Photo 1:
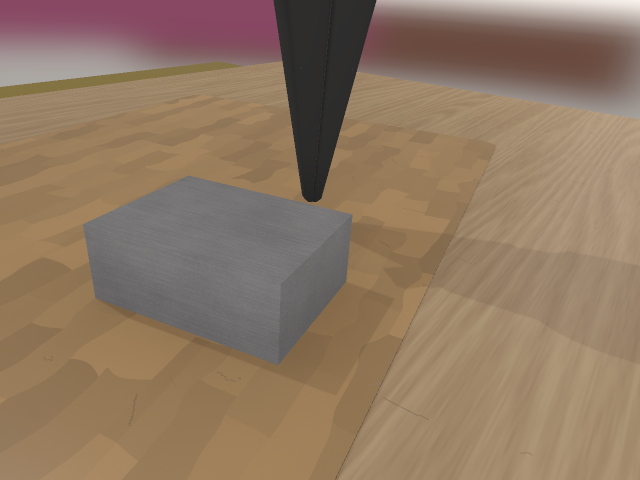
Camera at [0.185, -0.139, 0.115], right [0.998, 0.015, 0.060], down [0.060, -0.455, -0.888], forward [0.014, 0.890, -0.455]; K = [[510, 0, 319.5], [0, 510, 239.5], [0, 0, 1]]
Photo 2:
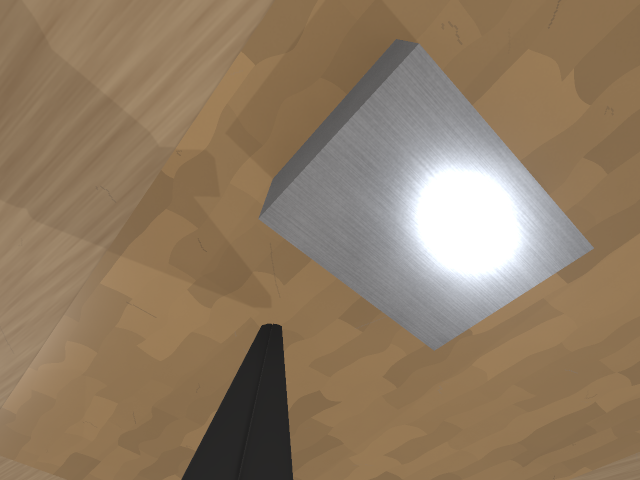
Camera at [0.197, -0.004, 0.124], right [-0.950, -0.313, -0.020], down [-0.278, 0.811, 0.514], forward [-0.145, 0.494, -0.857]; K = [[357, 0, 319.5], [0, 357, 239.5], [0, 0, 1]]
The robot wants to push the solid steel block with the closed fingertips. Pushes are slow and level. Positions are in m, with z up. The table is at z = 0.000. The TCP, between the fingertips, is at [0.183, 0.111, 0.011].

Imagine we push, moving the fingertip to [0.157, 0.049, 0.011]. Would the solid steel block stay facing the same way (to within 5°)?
Yes.

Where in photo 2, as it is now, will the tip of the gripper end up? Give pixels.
[385, 226]

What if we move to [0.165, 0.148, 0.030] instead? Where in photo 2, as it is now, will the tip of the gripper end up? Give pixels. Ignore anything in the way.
[286, 426]

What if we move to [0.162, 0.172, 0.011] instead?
[282, 417]

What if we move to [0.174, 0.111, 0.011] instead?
[292, 333]
